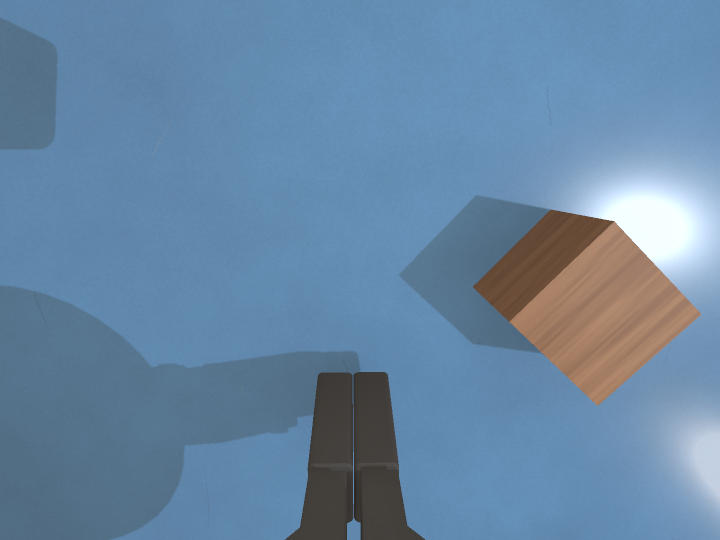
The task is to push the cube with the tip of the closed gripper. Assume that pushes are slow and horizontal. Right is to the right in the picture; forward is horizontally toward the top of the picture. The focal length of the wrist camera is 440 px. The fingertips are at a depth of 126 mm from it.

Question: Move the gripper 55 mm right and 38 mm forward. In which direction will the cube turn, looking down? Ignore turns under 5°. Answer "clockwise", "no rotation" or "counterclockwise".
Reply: clockwise

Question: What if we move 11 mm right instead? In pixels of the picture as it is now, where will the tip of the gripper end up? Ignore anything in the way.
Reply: [391, 397]
